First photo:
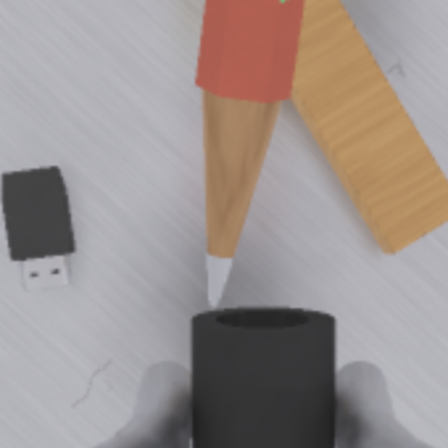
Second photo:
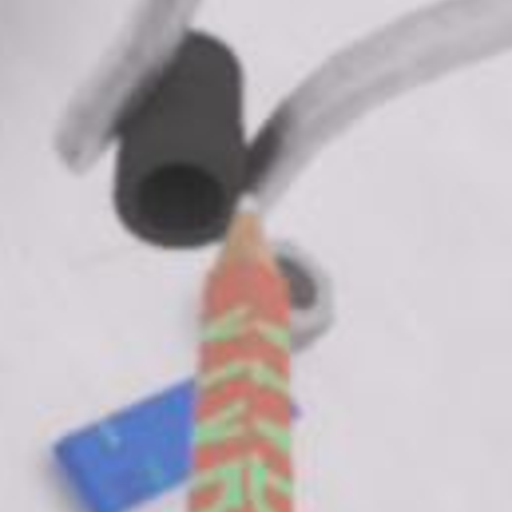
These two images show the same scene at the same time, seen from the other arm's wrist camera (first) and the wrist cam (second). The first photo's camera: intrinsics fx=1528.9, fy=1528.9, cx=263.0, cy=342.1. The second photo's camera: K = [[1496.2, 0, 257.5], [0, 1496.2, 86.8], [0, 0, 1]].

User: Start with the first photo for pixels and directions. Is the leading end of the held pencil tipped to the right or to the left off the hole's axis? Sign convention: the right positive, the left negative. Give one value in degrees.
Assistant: -8
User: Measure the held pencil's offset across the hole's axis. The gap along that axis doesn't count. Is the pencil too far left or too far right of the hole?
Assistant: left
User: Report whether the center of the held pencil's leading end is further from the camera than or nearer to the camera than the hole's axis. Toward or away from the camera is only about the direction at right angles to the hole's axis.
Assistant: nearer
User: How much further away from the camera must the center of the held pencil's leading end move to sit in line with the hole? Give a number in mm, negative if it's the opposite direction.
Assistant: 6
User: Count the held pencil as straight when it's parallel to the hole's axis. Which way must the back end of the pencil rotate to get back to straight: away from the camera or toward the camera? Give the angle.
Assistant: Away from the camera, 9°
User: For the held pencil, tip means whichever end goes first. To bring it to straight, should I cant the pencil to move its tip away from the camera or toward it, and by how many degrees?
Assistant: Tip toward the camera, 9°
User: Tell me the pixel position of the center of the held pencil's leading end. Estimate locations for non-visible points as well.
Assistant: (213, 305)
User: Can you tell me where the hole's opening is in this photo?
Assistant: (263, 319)
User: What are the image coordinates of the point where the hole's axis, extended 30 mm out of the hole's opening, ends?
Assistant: (263, 23)
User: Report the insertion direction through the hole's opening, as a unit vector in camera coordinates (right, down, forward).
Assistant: [0.00, 0.98, 0.20]
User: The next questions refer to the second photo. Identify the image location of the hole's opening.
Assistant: (179, 198)
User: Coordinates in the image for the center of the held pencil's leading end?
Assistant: (246, 197)
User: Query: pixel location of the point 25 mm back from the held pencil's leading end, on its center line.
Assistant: (243, 315)
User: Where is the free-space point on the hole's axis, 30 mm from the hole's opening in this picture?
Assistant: (173, 394)
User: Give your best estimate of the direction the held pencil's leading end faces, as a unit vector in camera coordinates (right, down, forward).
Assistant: [0.00, -0.37, 0.93]
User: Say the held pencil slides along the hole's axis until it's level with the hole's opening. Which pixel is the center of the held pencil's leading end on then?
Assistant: (246, 183)
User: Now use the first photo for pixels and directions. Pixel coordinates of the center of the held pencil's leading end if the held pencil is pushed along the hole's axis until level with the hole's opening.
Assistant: (213, 330)
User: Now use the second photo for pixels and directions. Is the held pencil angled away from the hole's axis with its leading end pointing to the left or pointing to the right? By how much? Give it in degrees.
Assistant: 2 degrees right
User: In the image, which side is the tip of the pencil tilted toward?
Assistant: Right
